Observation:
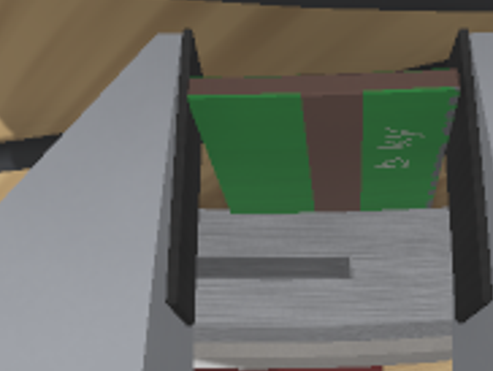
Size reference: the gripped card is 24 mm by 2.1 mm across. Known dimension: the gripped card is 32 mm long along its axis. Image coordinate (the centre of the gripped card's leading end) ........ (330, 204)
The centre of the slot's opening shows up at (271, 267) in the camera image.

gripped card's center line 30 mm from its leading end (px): (323, 94)

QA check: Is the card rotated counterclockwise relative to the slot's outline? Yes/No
No

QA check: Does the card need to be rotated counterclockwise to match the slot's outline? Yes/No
Yes
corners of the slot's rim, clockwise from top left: (191, 256), (349, 256), (351, 276), (191, 276)

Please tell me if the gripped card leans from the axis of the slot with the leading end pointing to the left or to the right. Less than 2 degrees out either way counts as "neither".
right

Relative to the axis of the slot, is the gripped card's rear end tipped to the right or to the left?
left
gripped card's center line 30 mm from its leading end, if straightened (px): (376, 94)
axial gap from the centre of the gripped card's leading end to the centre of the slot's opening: 36.2 mm
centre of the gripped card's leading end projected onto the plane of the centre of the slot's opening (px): (299, 278)
